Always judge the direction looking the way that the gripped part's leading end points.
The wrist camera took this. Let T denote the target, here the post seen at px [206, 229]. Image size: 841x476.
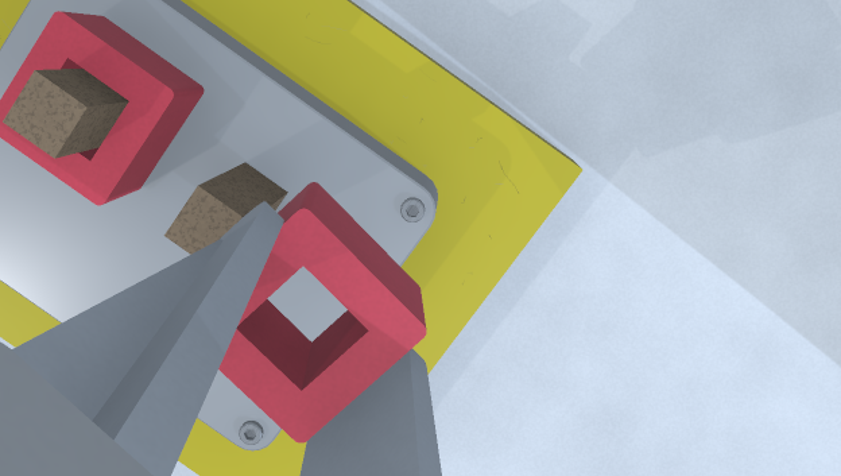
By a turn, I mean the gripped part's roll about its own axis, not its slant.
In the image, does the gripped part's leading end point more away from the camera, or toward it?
Away
